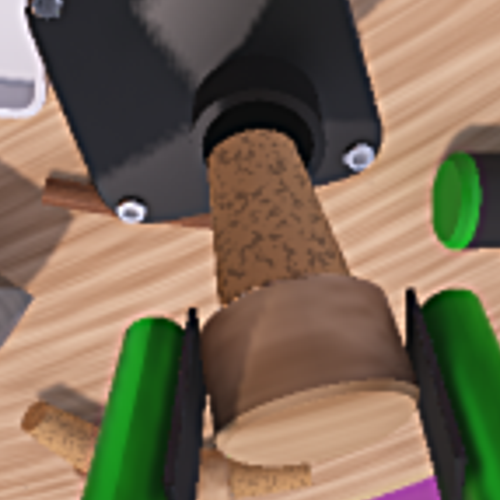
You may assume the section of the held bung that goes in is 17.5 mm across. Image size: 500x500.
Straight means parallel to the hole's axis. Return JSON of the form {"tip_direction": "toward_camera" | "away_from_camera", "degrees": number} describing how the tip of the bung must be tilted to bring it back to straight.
{"tip_direction": "away_from_camera", "degrees": 17}
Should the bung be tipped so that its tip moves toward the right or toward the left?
Its tip should move toward the right.
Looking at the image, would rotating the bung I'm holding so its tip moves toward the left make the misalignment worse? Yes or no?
Yes
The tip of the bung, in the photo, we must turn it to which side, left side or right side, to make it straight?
right
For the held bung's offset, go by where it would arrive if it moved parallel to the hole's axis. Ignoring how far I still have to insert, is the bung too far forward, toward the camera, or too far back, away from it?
It's too far forward.
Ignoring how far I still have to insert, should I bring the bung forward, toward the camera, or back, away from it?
I should bring it back.
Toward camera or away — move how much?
3 mm away from the camera.
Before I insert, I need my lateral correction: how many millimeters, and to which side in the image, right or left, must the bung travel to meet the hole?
1 mm, right
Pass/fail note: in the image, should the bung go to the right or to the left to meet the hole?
To the right
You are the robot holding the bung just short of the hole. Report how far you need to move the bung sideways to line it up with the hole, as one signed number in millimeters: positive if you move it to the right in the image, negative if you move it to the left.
+1 mm
